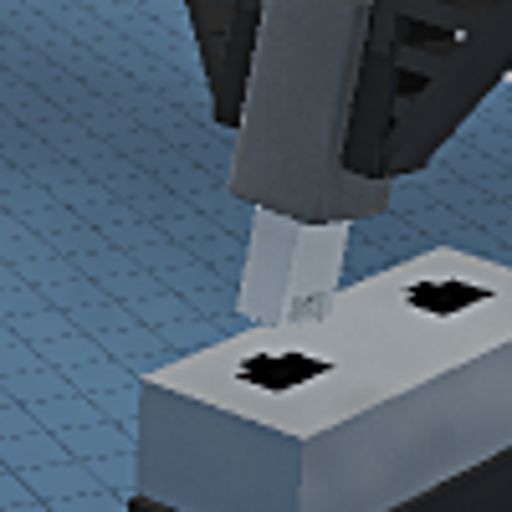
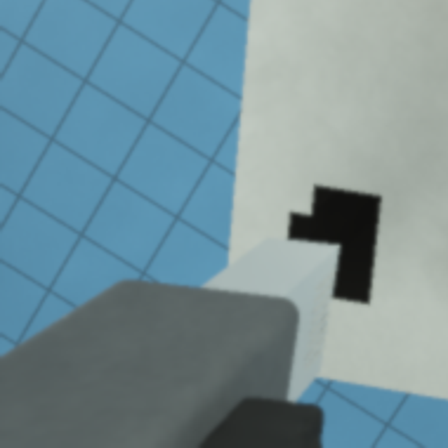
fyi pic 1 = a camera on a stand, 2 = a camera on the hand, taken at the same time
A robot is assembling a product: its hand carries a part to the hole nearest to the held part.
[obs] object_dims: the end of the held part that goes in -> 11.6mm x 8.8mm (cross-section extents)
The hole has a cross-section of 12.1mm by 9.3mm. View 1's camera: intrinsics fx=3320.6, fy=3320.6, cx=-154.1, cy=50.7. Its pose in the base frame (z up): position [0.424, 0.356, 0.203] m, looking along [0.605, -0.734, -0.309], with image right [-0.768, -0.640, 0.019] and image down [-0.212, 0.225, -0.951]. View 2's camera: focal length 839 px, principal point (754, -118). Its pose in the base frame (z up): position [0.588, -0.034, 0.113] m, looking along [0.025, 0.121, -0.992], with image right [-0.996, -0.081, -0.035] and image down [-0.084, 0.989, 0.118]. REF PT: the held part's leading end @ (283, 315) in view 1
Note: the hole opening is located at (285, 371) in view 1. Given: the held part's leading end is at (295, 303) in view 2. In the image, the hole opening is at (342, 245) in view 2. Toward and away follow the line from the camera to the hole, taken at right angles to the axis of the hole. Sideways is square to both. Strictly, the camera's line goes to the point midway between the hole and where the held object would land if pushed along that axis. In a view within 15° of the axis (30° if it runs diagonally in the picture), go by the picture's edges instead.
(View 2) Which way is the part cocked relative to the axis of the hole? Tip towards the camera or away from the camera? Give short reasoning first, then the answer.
If it were straight, the part would be seen about 43° from end-on
It's seen about 34° from end-on
Its tail end leans 43 - 34 = 9° towards the camera, so its tip points away from the camera
Answer: away
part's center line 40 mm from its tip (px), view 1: (345, 13)
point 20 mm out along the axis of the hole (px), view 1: (294, 225)
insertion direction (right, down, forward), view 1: [-0.02, 0.95, 0.31]
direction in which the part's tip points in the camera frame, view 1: [-0.16, 0.96, 0.24]
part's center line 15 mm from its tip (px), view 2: (193, 399)
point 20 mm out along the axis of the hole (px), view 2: (208, 384)
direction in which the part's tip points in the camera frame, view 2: [-0.04, 0.02, 1.00]
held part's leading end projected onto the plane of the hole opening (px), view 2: (340, 254)
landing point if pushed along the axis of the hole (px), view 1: (279, 373)
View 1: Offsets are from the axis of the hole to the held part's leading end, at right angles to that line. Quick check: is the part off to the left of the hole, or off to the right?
It's off to the left.
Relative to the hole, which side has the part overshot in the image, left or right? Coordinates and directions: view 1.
Left
